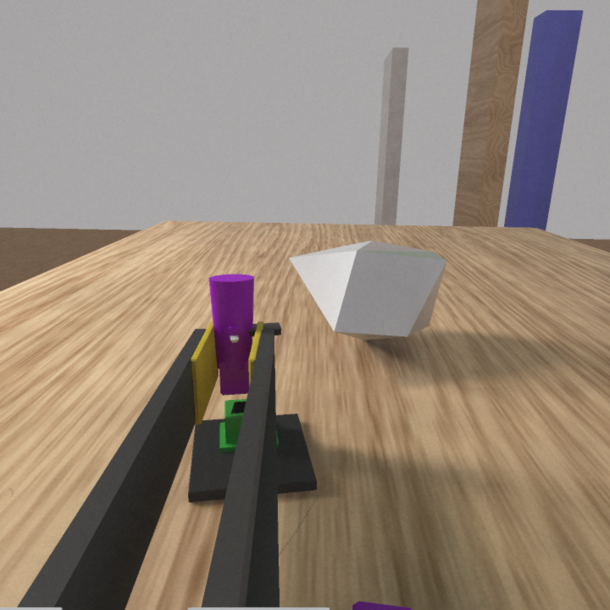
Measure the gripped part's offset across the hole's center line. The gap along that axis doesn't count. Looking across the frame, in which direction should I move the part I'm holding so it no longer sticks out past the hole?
To the right.
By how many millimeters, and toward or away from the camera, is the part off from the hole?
2.0 mm away from the camera.
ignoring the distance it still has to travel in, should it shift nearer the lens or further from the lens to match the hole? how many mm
nearer the lens, 2.0 mm
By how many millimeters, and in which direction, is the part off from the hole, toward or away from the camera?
2.0 mm away from the camera
